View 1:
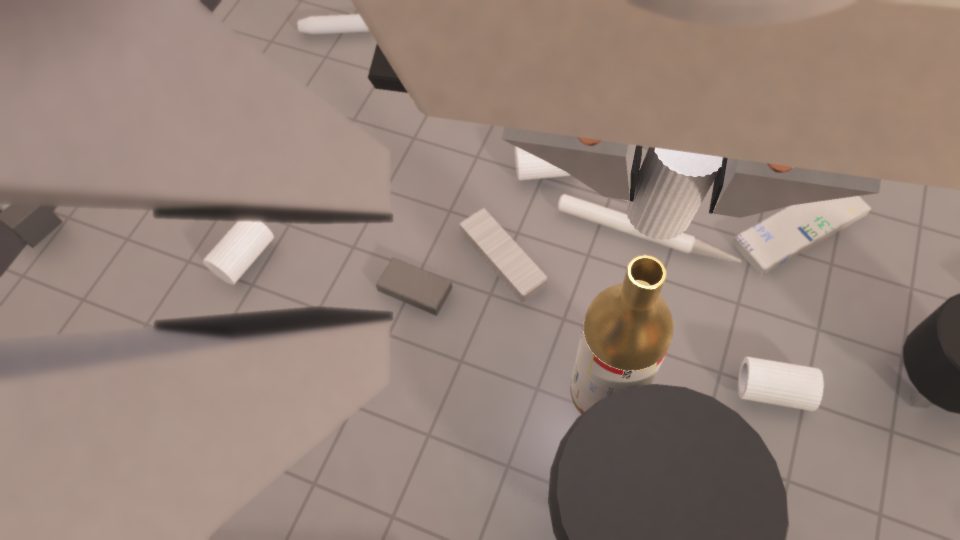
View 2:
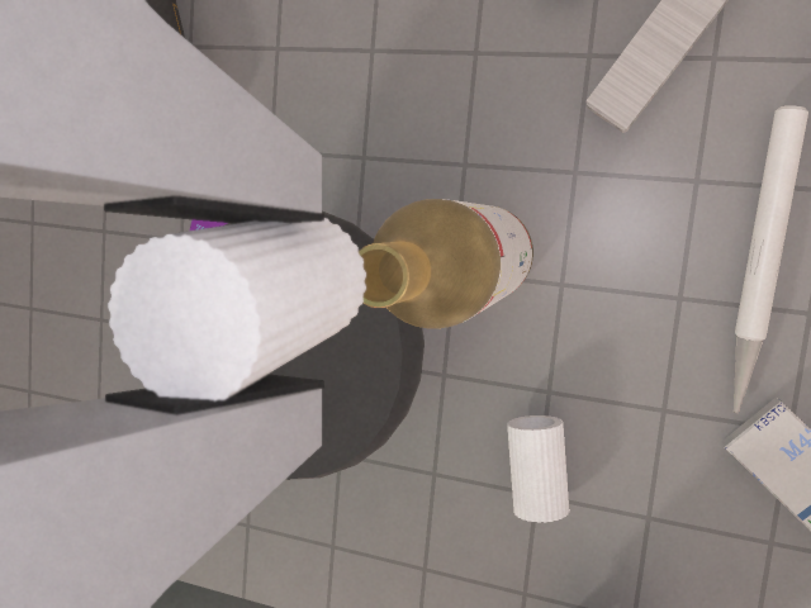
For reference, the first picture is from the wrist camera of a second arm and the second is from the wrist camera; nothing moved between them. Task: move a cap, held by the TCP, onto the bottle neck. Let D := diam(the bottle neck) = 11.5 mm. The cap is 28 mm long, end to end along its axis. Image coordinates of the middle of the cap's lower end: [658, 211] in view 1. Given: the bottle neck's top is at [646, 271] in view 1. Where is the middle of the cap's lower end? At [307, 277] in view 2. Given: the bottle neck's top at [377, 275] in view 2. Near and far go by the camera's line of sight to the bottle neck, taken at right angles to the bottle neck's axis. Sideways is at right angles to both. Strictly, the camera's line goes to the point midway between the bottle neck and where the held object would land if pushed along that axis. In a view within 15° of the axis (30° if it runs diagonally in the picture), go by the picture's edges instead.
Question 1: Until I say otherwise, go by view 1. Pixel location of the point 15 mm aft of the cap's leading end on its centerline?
[674, 179]
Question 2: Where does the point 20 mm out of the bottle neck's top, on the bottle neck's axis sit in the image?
[658, 236]
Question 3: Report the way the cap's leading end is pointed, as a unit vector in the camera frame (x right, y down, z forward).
[-0.05, 0.47, 0.88]
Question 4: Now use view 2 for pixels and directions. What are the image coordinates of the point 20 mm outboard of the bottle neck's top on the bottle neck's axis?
[332, 285]
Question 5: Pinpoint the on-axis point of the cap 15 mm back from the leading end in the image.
[251, 297]
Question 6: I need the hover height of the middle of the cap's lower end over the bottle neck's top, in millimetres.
30.3 mm
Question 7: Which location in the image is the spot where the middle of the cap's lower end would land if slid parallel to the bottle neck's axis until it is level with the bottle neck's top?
[381, 264]
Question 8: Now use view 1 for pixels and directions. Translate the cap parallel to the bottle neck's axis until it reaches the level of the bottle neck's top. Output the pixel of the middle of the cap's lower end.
[640, 268]
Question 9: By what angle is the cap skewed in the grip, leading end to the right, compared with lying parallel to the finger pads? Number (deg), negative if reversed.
-9
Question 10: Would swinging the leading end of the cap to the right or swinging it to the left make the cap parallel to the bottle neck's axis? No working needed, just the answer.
Right
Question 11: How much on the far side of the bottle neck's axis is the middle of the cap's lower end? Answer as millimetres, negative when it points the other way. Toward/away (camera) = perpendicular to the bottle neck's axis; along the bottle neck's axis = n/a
+0.5
